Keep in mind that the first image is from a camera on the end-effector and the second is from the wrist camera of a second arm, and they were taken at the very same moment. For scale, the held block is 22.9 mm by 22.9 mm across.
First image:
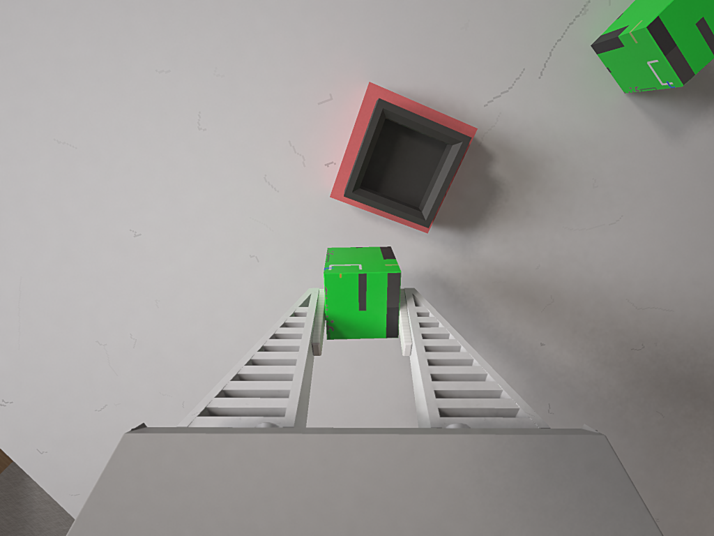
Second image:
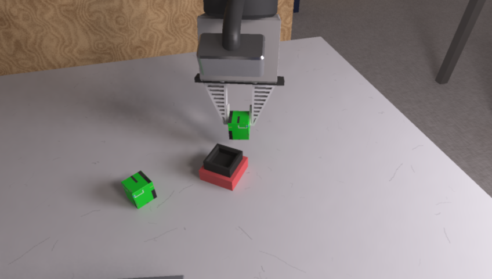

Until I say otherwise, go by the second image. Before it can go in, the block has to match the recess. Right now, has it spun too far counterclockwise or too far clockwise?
counterclockwise

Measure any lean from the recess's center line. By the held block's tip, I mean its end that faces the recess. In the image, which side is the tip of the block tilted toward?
Right

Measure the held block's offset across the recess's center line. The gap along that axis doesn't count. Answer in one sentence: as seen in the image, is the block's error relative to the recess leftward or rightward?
Its error is rightward.

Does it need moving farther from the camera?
No.

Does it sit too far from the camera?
Yes.

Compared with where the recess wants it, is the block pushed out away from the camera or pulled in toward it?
Pushed out
